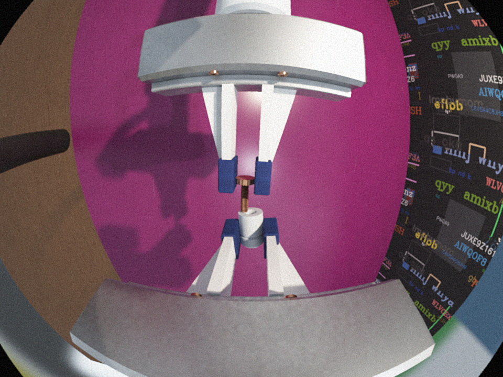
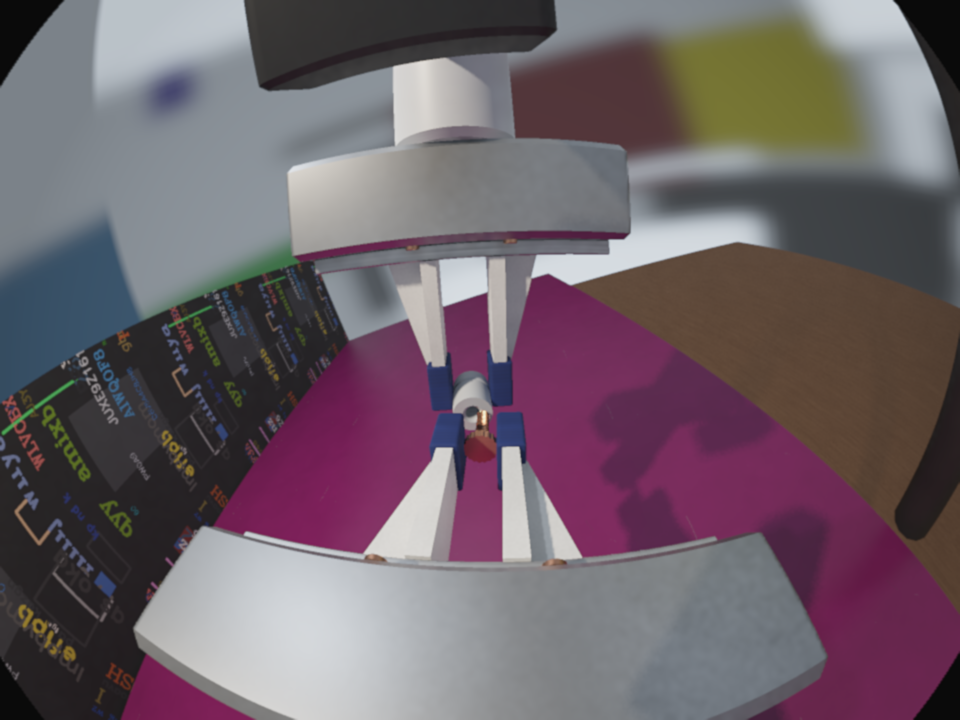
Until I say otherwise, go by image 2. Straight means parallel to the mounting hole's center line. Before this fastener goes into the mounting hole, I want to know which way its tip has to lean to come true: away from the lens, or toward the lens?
Toward the lens
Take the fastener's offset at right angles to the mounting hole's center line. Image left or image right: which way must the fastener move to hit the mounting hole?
Image left
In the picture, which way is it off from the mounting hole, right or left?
right
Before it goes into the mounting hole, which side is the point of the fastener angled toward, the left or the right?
It's angled toward the right.
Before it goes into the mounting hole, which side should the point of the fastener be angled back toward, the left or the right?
It should be angled back toward the left.
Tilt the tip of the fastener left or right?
Left
